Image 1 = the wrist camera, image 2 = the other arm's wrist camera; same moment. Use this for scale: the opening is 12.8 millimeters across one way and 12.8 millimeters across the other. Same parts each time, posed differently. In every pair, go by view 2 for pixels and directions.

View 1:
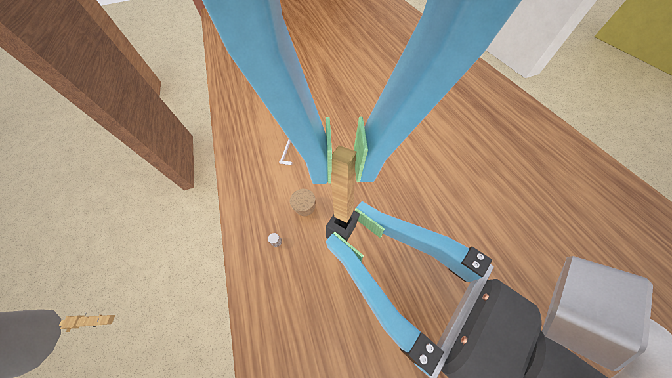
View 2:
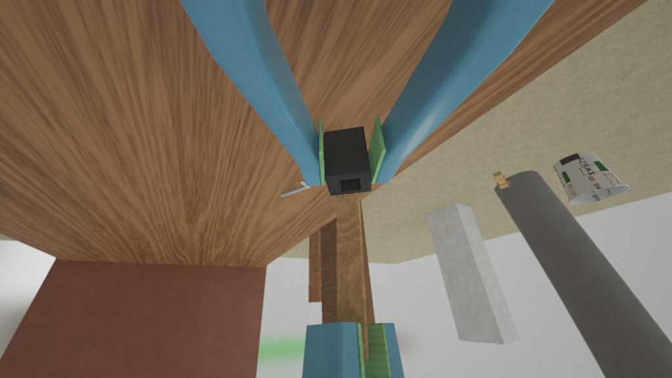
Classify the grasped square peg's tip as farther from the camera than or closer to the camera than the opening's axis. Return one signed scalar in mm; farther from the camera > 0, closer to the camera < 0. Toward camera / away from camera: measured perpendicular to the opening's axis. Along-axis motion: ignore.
1.2
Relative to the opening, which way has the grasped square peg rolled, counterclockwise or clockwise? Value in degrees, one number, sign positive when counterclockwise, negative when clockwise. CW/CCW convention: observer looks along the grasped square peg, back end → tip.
3
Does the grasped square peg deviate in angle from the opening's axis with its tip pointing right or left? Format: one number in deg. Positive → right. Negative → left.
2

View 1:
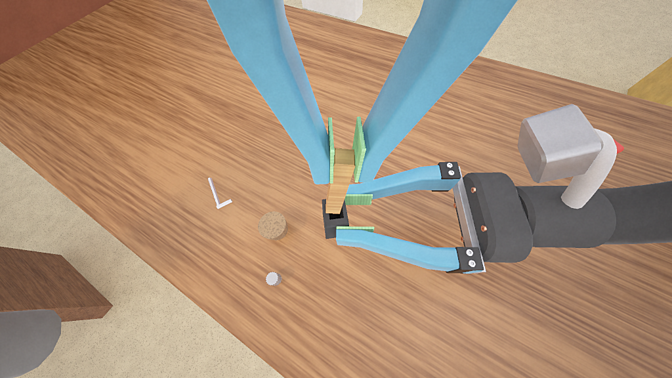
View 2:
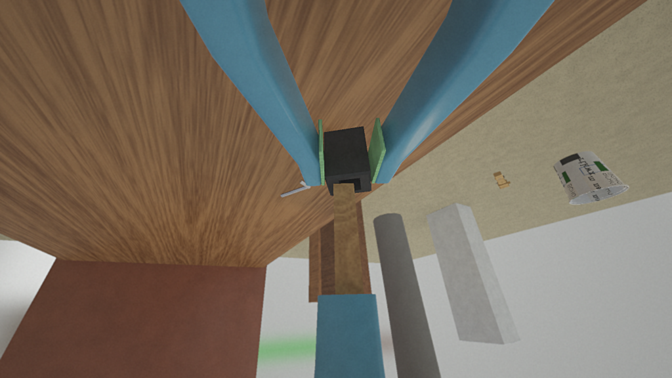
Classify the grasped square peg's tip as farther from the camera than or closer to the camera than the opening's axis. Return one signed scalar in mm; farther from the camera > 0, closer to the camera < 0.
2.6
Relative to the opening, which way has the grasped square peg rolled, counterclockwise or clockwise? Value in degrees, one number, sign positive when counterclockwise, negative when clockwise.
-9
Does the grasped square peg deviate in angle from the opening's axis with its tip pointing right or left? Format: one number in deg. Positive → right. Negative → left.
0

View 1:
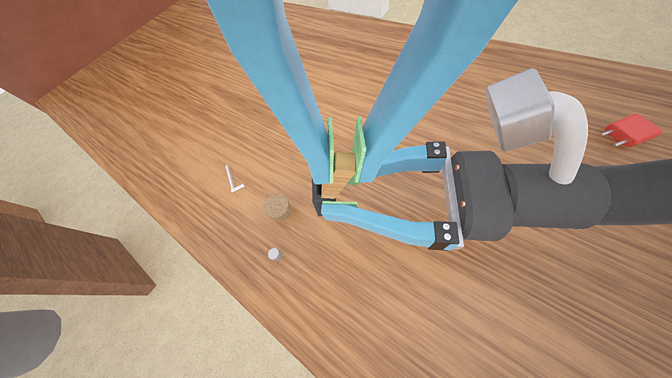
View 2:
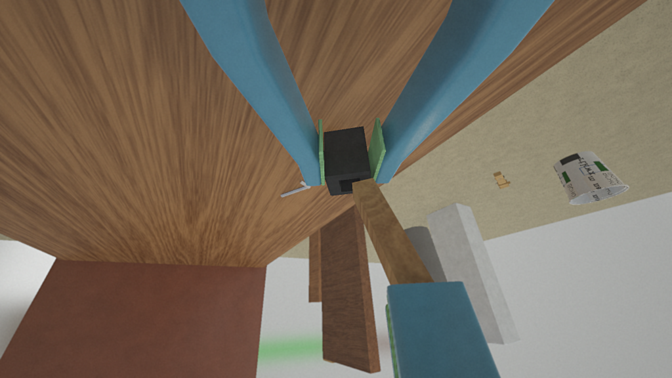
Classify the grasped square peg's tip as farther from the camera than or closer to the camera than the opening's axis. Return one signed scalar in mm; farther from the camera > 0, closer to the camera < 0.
-5.3
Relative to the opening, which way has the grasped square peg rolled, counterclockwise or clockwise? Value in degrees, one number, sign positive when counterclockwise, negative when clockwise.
-5
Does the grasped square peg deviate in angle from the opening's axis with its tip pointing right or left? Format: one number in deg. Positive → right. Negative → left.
-13

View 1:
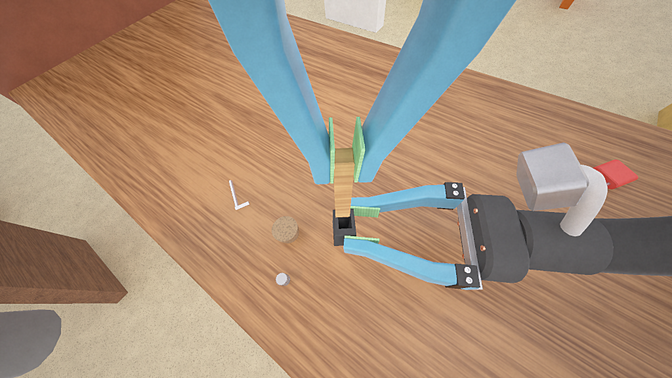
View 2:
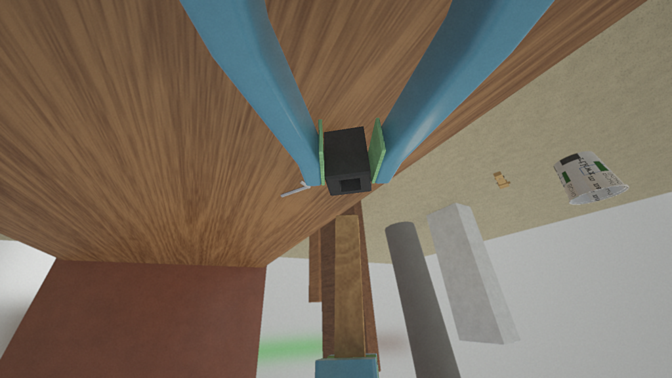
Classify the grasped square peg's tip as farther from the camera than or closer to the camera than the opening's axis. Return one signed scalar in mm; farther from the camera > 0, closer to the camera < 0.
3.6
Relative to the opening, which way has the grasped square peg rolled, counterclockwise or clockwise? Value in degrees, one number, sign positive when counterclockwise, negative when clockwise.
-1
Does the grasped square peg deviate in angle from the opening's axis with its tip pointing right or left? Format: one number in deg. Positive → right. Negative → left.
3
